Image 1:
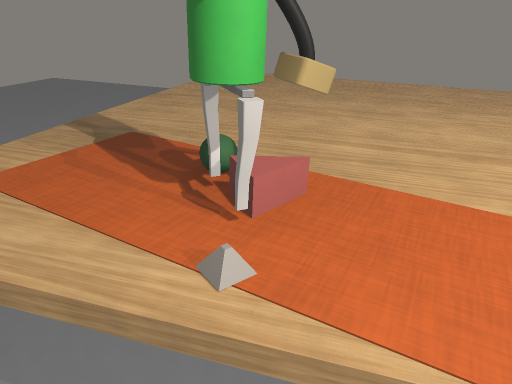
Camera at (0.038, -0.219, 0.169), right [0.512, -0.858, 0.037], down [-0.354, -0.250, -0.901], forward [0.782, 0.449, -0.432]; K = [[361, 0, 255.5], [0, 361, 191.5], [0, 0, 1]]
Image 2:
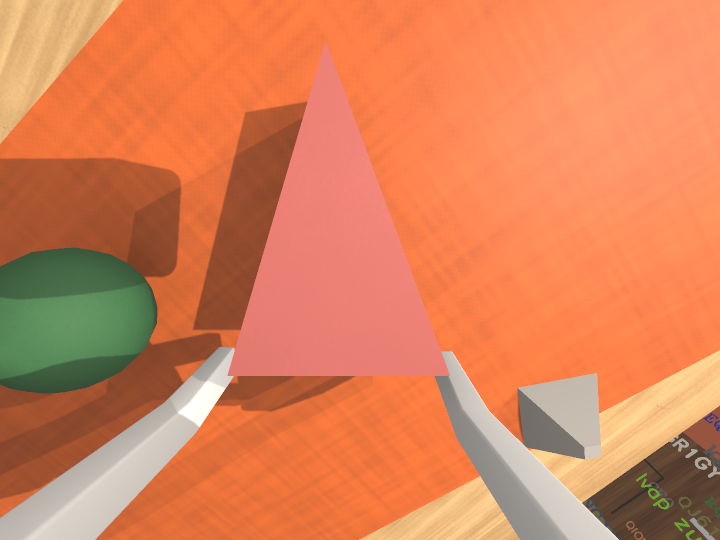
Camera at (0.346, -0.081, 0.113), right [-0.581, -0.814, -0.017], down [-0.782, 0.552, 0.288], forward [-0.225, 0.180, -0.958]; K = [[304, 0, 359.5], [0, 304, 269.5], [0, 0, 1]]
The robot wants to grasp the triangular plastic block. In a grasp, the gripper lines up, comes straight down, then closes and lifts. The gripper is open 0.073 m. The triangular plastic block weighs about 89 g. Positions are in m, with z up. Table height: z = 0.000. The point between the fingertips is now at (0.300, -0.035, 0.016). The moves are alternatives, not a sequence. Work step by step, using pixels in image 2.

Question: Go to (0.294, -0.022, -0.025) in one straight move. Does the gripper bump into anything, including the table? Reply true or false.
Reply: Path of the gripper's tip: (335, 362) to (330, 336)
Height above the table: 0.016 m to -0.025 m
After 0.018 m, a finger hits the table at (420, 341).
Answer: true

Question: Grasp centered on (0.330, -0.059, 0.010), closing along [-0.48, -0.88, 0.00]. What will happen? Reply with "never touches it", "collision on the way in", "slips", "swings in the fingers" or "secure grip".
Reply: Open fingertips: (238, 267) and (446, 243)
Their height above the table: 0.010 m
Way in: clear.
The fingers overlap it by 0.032 m from their tips.
Width at the pads: 0.044 m
Once gripped, the pads press on it about 20° from head-on.
Weight: about 89 g
Center of mass: (341, 263), 0.001 m horizontally from the middle of where it's gripped
The pads can hold that.
Answer: secure grip
